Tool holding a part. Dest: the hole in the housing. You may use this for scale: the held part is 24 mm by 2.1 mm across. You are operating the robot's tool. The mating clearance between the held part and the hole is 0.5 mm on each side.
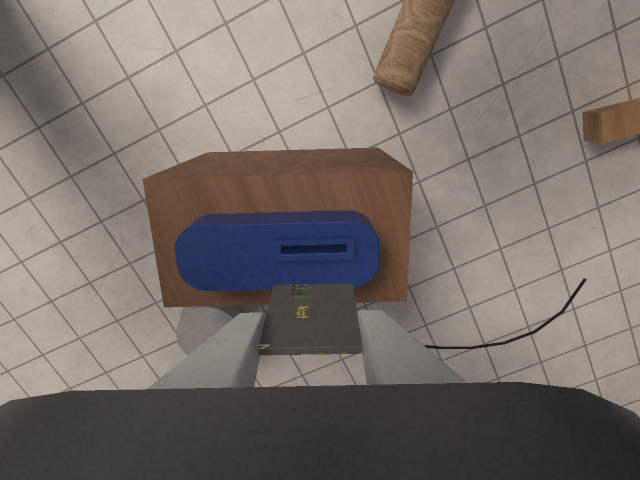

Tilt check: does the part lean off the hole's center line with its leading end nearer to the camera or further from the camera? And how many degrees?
2 deg nearer
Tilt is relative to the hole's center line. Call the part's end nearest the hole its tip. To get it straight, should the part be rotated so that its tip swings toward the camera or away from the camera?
Away from the camera
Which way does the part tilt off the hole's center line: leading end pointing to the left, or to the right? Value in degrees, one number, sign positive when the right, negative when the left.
0
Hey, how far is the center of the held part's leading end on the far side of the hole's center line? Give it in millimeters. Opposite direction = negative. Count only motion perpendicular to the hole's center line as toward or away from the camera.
0.0
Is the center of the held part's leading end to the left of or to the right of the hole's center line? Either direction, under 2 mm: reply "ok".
ok
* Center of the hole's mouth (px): (314, 250)
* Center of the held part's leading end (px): (312, 287)
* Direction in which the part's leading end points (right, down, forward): [0.01, -0.35, 0.94]
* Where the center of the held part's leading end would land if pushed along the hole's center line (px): (314, 250)
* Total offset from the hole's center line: 0.0 mm
